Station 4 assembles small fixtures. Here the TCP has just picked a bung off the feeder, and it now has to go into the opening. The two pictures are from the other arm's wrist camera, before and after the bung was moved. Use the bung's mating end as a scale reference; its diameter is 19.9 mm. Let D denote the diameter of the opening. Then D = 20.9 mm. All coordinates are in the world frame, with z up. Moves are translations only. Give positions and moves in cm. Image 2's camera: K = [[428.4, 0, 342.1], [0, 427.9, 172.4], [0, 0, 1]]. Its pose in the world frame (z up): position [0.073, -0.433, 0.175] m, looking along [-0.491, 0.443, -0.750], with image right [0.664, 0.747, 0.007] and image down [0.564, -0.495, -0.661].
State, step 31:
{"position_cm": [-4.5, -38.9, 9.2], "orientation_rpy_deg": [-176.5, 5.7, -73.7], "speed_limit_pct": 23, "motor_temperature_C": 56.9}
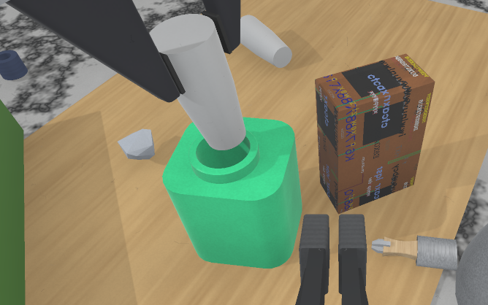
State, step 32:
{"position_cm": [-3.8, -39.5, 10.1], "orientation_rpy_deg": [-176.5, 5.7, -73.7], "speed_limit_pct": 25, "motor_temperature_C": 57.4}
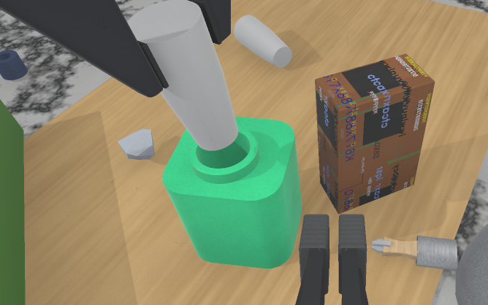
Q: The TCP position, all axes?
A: [-3.8, -39.5, 10.1]
